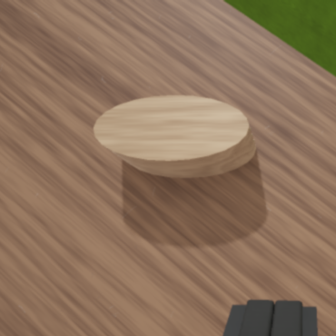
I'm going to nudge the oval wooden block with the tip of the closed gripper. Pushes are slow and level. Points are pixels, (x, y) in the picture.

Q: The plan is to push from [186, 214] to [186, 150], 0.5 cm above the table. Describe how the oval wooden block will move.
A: It slides along with almost no turn.
